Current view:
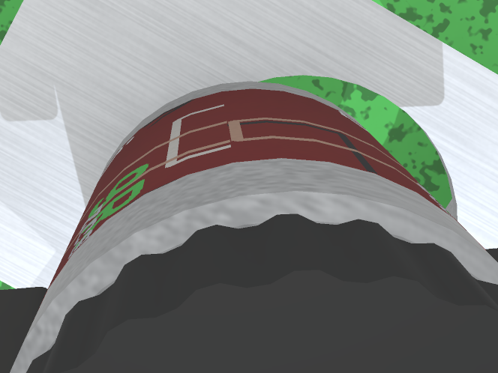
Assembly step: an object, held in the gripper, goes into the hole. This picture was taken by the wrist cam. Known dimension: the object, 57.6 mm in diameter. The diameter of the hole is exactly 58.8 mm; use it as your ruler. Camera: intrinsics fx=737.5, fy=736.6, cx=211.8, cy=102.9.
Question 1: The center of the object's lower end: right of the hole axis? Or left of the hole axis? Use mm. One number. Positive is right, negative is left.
-9.7

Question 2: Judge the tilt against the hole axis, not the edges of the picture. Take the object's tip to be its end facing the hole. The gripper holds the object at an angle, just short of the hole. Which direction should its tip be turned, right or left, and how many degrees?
Right, 2 degrees

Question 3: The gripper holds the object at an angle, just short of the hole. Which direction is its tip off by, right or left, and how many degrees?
Left, 2 degrees

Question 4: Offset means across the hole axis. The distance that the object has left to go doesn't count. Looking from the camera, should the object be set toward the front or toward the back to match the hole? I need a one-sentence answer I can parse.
It should be set toward the back.

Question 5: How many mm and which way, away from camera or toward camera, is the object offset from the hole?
1.9 mm toward the camera.

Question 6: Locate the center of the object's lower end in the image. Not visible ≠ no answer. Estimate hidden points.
(247, 235)

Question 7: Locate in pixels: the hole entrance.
(299, 229)

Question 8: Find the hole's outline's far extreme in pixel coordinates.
(320, 370)

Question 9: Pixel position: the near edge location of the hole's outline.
(277, 77)

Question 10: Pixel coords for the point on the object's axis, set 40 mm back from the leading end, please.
(267, 346)

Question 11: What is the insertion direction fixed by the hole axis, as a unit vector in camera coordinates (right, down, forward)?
[0.03, -0.19, 0.98]

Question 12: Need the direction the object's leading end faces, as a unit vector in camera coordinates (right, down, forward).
[-0.02, -0.19, 0.98]

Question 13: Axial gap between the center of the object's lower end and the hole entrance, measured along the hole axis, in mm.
3.8 mm

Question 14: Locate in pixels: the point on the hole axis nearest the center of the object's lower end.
(301, 237)

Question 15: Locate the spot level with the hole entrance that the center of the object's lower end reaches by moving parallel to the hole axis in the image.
(247, 227)
